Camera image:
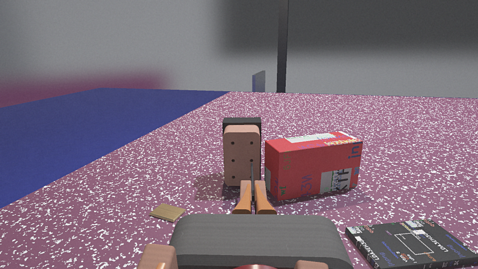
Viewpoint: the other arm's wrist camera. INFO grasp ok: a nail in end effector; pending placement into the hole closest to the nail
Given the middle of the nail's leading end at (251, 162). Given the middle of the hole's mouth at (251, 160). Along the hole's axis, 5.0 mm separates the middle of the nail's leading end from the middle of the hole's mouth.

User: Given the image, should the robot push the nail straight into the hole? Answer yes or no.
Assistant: Yes. It's lined up and straight, so guide it straight in.

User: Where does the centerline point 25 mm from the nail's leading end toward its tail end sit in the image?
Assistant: (252, 173)

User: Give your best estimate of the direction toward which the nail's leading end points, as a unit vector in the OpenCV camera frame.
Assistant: [0.06, -0.32, 0.95]

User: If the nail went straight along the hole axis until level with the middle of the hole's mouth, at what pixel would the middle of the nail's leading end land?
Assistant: (251, 160)

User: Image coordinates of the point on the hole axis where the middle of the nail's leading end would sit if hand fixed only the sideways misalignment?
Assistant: (251, 162)
